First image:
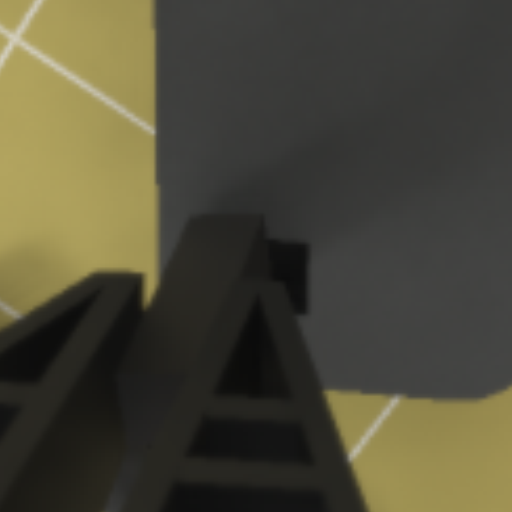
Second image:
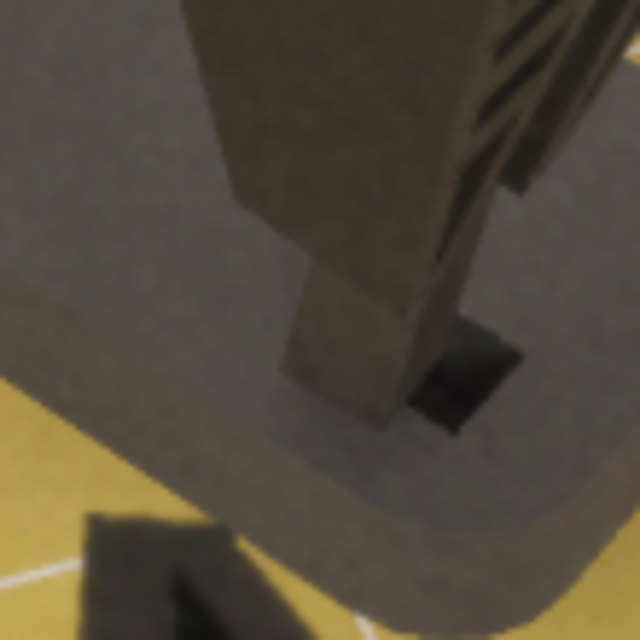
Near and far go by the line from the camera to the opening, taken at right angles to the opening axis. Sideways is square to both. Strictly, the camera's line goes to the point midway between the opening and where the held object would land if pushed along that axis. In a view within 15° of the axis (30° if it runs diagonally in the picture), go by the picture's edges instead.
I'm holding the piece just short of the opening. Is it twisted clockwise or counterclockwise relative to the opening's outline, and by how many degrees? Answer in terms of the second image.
Counterclockwise, 5.6 degrees.
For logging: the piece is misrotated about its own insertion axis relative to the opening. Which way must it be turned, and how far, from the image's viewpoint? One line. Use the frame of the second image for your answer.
clockwise 5.6 degrees
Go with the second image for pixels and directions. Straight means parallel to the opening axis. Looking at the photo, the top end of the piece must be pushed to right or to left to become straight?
left
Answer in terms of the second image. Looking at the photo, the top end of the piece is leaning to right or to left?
right
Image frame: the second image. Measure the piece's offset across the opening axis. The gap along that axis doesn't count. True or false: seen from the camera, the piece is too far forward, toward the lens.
True
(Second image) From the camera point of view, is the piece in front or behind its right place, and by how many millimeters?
In front, 1.7 mm
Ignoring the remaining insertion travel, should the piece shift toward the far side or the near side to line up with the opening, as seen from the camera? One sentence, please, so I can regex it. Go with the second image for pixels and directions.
It should shift toward the far side.
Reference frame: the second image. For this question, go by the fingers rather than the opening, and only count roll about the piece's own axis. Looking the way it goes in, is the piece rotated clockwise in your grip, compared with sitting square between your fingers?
No
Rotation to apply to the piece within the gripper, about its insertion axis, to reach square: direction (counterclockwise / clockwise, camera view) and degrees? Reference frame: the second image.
clockwise, 5.6°
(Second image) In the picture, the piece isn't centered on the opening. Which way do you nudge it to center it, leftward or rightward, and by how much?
Rightward, 4.4 mm
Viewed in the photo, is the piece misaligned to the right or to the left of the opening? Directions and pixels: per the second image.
Left
